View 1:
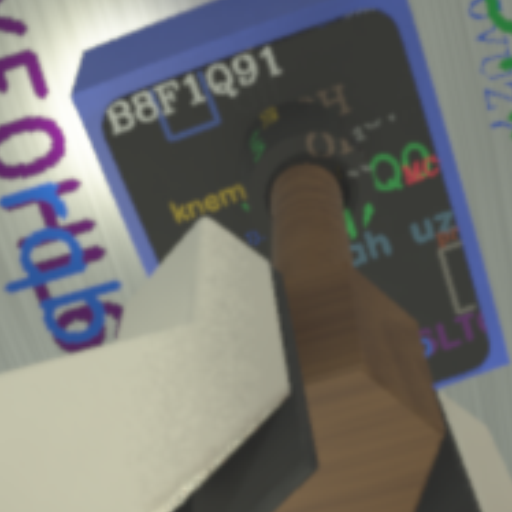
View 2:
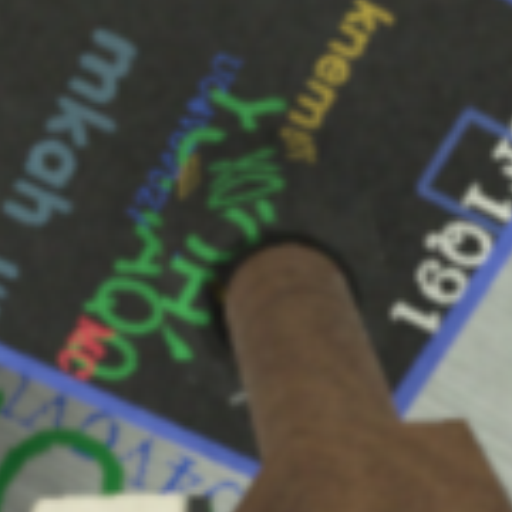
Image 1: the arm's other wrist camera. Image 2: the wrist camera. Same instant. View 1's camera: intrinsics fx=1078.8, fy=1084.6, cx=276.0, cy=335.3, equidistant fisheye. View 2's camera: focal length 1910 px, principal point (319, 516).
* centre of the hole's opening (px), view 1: (311, 195)
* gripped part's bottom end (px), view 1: (305, 196)
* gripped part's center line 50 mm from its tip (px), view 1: (322, 363)
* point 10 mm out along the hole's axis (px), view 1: (320, 220)
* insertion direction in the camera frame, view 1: [-0.10, -0.48, 0.87]
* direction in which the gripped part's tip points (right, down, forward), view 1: [-0.01, -0.49, 0.87]
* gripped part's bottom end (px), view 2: (287, 304)
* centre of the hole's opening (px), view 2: (278, 308)
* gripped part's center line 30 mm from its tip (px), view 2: (335, 451)
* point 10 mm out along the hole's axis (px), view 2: (285, 359)
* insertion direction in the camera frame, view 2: [-0.08, -0.52, 0.85]
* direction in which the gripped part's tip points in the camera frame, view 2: [-0.13, -0.46, 0.88]
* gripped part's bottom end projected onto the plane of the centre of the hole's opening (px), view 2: (286, 301)
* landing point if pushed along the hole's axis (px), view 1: (305, 195)
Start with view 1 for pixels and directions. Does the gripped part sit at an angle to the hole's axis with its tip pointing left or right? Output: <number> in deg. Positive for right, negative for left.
4.8
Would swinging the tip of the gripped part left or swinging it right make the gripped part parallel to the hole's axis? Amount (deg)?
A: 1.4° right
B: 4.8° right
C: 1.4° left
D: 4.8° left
D
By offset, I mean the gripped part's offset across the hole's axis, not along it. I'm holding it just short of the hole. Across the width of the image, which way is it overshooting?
To the left.
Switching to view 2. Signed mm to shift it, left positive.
1 mm
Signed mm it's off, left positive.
-1 mm
